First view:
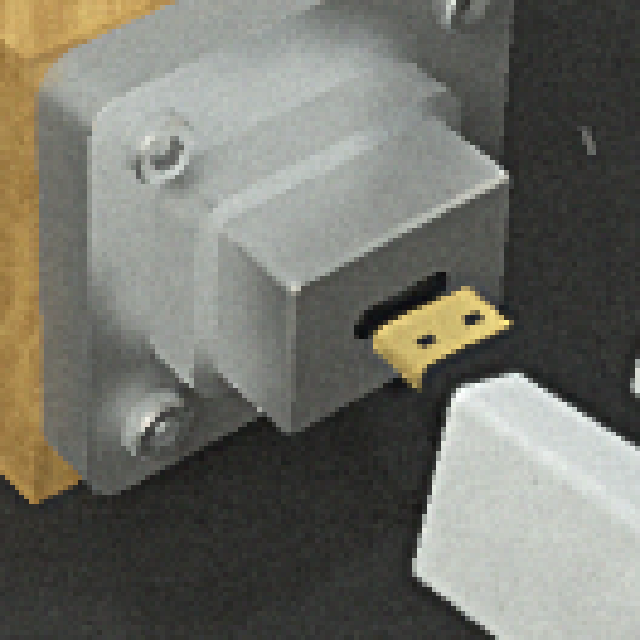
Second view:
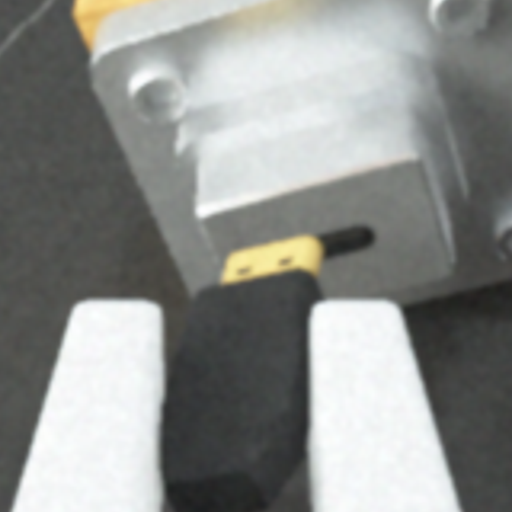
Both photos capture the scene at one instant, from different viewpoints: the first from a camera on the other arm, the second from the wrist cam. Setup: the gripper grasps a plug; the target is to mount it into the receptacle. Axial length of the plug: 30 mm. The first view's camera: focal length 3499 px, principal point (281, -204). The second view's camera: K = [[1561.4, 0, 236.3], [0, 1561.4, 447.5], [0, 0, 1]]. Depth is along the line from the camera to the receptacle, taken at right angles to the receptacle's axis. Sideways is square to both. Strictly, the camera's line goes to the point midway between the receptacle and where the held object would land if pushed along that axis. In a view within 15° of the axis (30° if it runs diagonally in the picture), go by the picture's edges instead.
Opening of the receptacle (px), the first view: (401, 305)
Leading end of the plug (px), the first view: (422, 319)
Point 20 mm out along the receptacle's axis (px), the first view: (598, 471)
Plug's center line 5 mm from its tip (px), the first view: (465, 357)
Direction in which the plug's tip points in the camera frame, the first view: [-0.53, -0.39, 0.75]
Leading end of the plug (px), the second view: (275, 255)
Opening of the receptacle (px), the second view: (327, 246)
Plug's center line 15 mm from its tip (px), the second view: (248, 366)
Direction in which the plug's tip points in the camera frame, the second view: [0.16, -0.65, 0.74]
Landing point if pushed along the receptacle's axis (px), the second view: (275, 213)
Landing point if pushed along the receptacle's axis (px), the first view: (367, 273)

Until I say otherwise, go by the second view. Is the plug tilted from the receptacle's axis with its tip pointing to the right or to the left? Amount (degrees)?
8° right

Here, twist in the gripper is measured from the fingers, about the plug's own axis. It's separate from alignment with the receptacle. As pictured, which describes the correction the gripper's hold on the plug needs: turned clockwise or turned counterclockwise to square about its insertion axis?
It needs to be turned clockwise.

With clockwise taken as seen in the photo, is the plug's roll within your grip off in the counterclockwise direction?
Yes

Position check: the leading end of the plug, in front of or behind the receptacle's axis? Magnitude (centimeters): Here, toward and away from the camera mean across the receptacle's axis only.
0.37 cm in front

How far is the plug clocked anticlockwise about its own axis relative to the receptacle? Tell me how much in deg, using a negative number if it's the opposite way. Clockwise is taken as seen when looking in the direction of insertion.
2

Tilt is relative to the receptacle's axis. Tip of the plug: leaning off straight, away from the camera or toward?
Away

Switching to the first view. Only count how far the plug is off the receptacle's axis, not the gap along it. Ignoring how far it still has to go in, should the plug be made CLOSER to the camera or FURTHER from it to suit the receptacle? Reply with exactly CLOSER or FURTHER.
FURTHER

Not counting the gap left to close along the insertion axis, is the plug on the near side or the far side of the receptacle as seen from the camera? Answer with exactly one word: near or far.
near
